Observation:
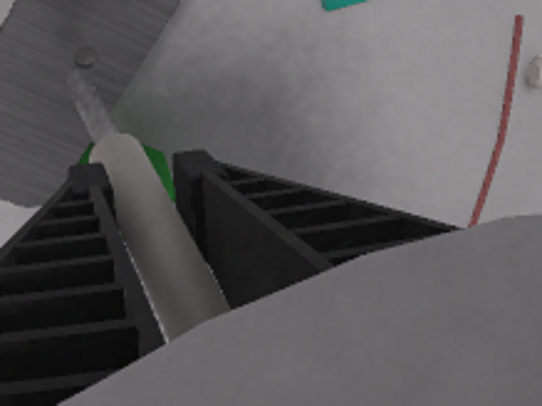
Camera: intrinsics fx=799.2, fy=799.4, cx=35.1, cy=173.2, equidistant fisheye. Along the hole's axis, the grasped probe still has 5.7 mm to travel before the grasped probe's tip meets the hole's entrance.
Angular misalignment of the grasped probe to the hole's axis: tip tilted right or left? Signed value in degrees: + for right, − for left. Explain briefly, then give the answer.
Tip at (69, 66)
50 mm back along its center line: (129, 182)
If it were straight, that would be at (92, 182)
The difference has a component of 35.9 px right
At about 4.98 px/mm, that's 35.9 / 4.98 = 7.2 mm
Its back end leans asin(7.2 / 50) = 8° that way, so its tip points left
Final answer: -8
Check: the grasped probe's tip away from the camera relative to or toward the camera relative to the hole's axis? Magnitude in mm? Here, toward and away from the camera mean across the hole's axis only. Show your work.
Tip at (69, 66), hole at (85, 57)
Gap along the axis ≈ 5.7 mm
Pushed straight in, it lands at (67, 56)
Its miss has a component of 4.4 px toward the camera
Scale that way ≈ 3.43 px/mm
Offset = 4.4 / 3.43 = 1.3 mm
Final answer: Toward, 1.3 mm
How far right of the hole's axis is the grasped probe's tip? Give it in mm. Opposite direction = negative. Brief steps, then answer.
Tip at (69, 66), hole at (85, 57)
Gap along the axis ≈ 5.7 mm
Pushed straight in, it lands at (67, 56)
Its miss has a component of 17.1 px left
Scale that way ≈ 3.86 px/mm
Offset = 17.1 / 3.86 = 4.4 mm
Final answer: -4.4
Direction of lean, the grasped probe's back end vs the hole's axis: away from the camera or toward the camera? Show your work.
Tip at (69, 66)
50 mm back along its center line: (129, 182)
If it were straight, that would be at (92, 182)
The difference has a component of 10.1 px away from the camera
At about 4.01 px/mm, that's 10.1 / 4.01 = 2.5 mm
Its back end leans asin(2.5 / 50) = 3° that way, so its tip points toward the camera
Final answer: Away
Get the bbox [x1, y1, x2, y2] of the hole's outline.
[73, 46, 98, 68]
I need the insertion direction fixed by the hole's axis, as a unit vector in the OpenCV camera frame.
[-0.05, -0.57, 0.82]
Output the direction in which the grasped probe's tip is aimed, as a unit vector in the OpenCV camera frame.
[-0.20, -0.58, 0.79]
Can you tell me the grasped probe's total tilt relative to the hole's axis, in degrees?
9°
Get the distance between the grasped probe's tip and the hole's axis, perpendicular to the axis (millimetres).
4.6 mm
